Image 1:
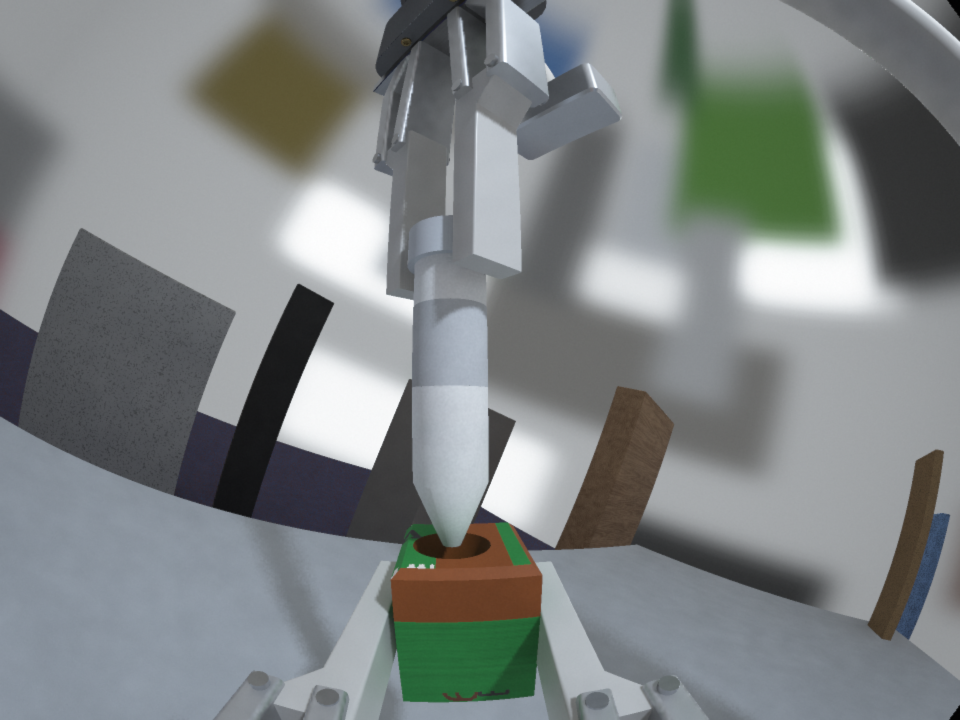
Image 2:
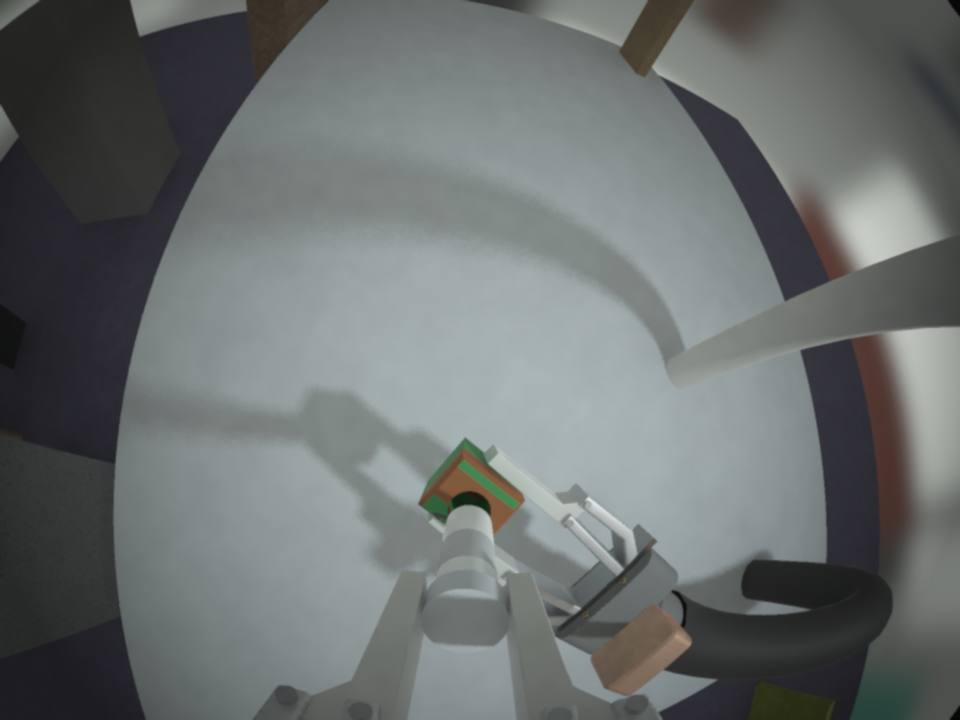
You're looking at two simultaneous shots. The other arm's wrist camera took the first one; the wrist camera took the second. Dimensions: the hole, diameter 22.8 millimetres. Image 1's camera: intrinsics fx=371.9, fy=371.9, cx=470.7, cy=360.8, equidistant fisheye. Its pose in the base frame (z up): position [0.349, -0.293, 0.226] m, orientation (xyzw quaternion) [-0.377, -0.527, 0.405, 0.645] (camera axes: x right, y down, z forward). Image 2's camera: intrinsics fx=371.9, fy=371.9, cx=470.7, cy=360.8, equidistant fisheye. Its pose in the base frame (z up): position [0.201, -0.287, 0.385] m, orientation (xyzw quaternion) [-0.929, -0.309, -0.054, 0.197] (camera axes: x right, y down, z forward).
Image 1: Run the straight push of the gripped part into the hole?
Yes. It's lined up and straight, so slide it straight in.
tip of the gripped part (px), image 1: (451, 544)
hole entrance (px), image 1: (451, 544)
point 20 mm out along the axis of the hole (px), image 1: (450, 479)
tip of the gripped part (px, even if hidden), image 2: (469, 511)
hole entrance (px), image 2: (469, 511)
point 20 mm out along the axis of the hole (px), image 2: (468, 526)
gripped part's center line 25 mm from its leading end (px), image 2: (468, 530)
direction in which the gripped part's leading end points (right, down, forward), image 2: [0.01, 0.02, 1.00]
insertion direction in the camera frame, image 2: [0.01, 0.02, 1.00]
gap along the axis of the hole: 0.1 mm
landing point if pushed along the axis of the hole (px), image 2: (469, 511)
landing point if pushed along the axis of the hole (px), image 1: (451, 544)

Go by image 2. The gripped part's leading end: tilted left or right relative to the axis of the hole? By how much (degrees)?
0.0°
